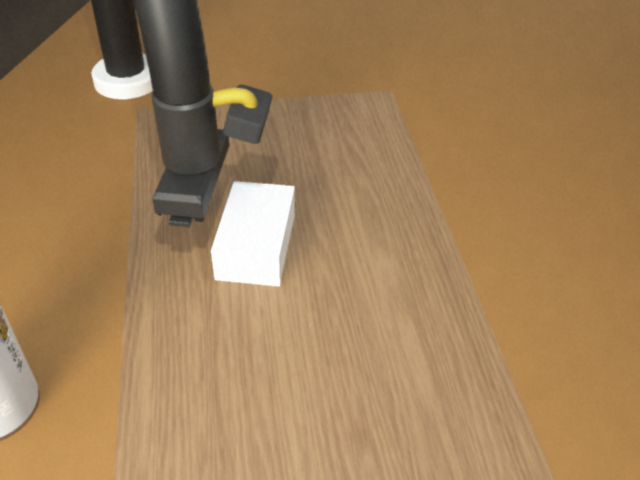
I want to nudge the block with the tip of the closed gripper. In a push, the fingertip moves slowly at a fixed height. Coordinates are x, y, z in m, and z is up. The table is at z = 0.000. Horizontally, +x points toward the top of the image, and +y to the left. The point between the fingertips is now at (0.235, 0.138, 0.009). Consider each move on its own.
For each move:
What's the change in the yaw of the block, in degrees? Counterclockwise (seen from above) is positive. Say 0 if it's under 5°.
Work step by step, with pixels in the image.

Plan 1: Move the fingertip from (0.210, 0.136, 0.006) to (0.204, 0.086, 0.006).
Center of mass: (255, 231)
Path: (199, 237) to (247, 241)
Looking along the push, its line passes 0.001 m right of the center of mass.
That leaves almost no lever to turn it.
Answer: 0

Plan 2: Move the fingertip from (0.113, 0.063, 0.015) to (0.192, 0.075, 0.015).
Center of mass: (255, 231)
Path: (264, 302) to (257, 244)
The line of the push goes through the center of mass.
That leaves almost no lever to turn it.
Answer: 0

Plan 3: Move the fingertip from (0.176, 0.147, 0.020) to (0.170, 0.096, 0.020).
Center of mass: (255, 231)
Path: (182, 250) to (234, 255)
Looking along the push, its line passes 0.036 m right of the center of mass.
Pushing on the right turns it counterclockwise.
Answer: 16

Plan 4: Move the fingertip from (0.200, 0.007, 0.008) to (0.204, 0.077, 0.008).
Center of mass: (255, 231)
Path: (323, 244) to (256, 240)
The line of the push goes through the center of mass.
That leaves almost no lever to turn it.
Answer: 0

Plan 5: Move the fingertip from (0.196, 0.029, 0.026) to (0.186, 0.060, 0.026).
Center of mass: (255, 231)
Path: (301, 233) to (270, 240)
Looking along the push, its line passes 0.023 m left of the center of mass.
Pushing on the left turns it clockwise.
Answer: -12

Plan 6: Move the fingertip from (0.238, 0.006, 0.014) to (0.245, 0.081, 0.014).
Center of mass: (255, 231)
Path: (324, 215) to (254, 209)
Looking along the push, its line passes 0.040 m right of the center of mass.
Pushing on the right turns it counterclockwise.
Answer: 34
